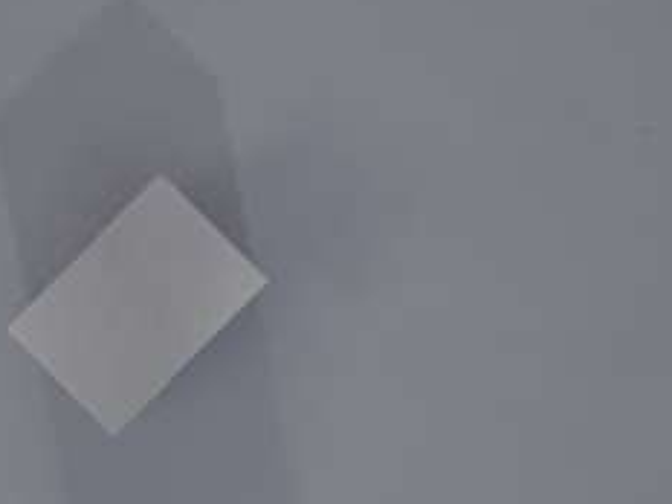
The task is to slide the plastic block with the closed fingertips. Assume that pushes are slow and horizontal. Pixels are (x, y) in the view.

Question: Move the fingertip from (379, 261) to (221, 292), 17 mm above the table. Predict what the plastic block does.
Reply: It slides along with almost no turn.

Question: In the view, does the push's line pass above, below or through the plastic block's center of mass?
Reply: Through it

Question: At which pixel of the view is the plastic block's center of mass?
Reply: (141, 306)

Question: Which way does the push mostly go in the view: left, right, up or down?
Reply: left
